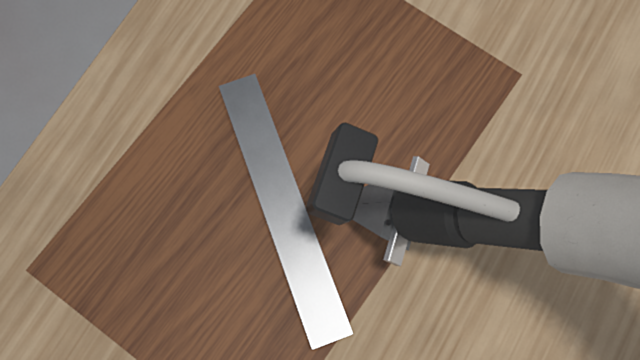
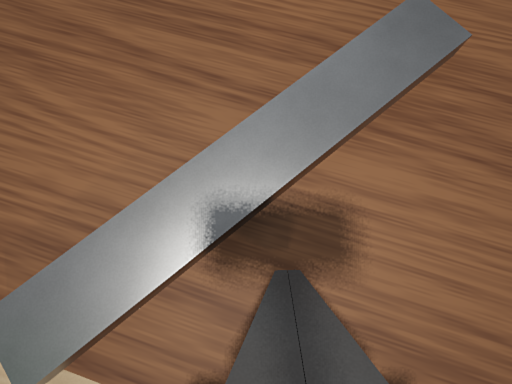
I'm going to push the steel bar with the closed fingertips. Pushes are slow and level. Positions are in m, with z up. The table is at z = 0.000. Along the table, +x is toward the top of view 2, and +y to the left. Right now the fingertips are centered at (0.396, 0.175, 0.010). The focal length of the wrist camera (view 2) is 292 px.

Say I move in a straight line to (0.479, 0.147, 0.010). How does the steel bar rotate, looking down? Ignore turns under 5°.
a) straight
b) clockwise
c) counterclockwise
c

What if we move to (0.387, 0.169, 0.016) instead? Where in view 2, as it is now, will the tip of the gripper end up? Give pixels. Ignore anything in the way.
(304, 301)

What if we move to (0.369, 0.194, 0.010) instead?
(240, 347)

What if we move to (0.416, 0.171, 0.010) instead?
(294, 230)

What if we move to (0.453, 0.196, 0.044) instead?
(232, 114)
